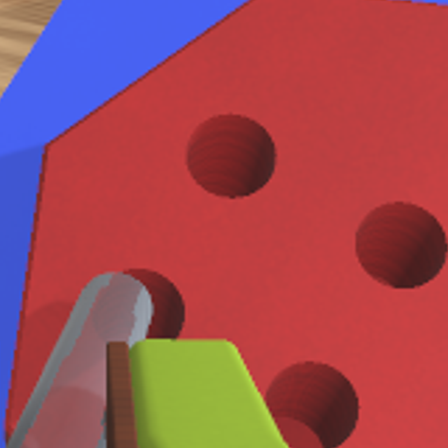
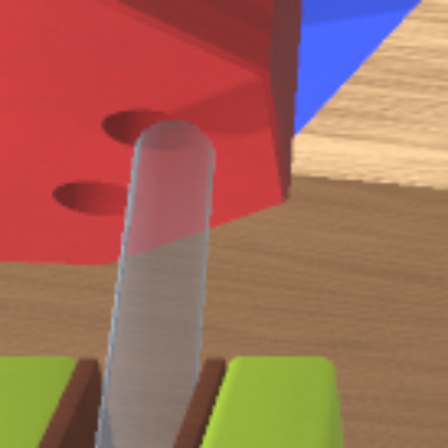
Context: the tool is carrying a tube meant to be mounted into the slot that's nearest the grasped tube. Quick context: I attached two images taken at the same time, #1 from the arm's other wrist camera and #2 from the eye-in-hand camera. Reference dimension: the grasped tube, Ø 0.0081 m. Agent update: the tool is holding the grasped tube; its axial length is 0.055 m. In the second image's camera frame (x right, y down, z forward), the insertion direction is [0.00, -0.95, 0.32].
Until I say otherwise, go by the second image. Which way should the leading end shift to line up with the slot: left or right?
Left

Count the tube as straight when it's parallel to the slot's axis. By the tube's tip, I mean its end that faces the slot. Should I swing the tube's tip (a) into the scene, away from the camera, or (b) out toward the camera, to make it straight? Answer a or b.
b
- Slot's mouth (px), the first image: (138, 312)
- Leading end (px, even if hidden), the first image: (116, 306)
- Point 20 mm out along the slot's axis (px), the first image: (148, 252)
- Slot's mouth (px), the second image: (152, 130)
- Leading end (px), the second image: (174, 150)
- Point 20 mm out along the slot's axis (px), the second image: (135, 311)
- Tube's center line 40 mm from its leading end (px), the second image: (150, 388)
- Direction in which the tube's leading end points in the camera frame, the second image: [-0.15, -0.60, 0.79]
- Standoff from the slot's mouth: 2.2 mm
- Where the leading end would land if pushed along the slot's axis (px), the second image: (176, 130)
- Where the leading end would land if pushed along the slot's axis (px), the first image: (115, 312)

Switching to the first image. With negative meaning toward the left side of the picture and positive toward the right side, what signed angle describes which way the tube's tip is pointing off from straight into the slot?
+4°

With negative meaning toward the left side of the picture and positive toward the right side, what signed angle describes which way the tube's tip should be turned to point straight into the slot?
-4°
